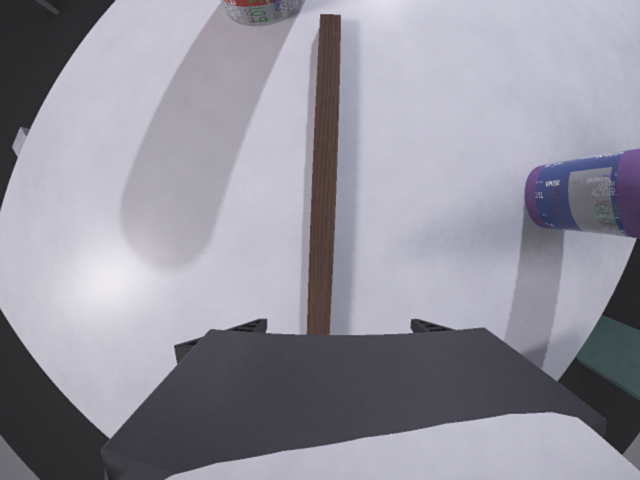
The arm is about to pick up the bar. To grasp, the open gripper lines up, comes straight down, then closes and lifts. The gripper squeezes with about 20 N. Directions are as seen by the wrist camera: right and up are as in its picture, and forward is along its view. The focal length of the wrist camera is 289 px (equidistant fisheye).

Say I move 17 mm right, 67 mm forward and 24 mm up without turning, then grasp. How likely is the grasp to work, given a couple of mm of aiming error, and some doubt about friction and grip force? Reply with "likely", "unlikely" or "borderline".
borderline

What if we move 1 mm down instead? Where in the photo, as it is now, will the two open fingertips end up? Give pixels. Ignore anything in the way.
[267, 324] and [410, 324]

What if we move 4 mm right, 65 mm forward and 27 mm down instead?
[290, 333] and [387, 333]
